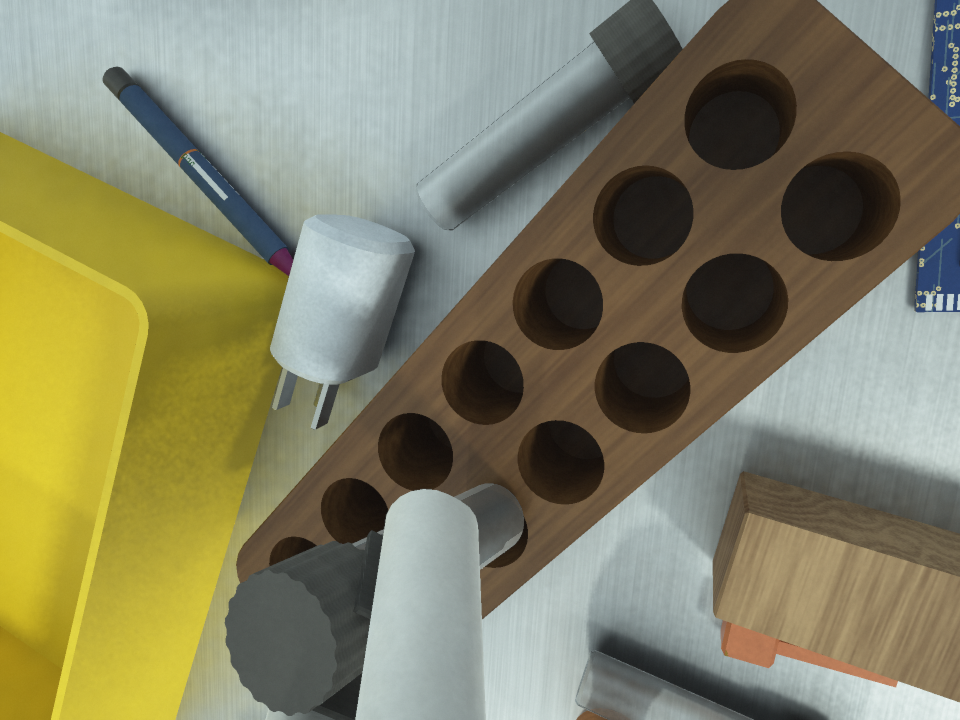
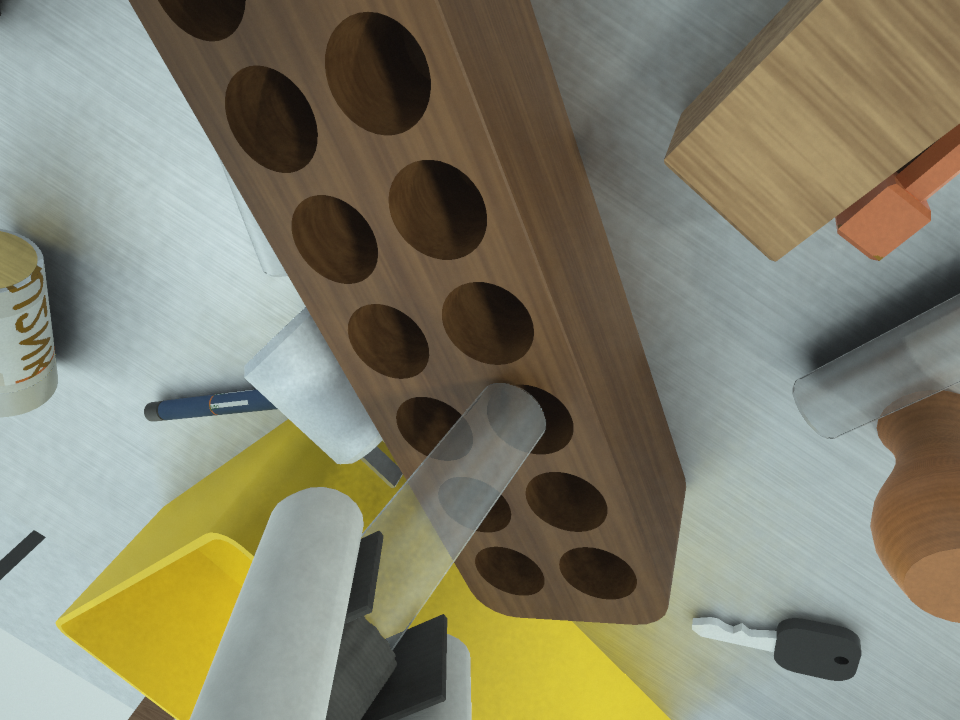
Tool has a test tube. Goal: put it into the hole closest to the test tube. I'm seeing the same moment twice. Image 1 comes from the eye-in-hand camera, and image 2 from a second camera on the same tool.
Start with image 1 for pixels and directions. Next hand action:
Swing the test tube's tail end 7.2° right and 8.5° down in the image, pivoting on its tip. Shift the test tube 1.9 mm left and 4.0 mm down in the image. Then push it straight in.

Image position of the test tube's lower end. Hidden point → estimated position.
(494, 516)

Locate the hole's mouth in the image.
(487, 529)

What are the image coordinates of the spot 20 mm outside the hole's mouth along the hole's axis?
(456, 571)

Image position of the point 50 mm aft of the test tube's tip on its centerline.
(361, 594)

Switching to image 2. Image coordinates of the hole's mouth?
(529, 420)

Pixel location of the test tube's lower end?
(514, 409)

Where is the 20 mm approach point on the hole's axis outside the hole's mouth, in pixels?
(499, 489)

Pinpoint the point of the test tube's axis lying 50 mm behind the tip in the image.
(364, 606)

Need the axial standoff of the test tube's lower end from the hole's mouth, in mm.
1.5 mm

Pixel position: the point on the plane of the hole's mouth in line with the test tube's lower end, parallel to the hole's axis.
(516, 405)

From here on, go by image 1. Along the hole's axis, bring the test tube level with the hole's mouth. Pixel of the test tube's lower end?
(496, 513)

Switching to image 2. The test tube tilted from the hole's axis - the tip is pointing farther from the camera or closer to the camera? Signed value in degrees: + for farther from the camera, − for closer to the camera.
-6.0

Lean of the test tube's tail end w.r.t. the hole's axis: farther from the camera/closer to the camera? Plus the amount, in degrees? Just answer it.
farther, 6.0°
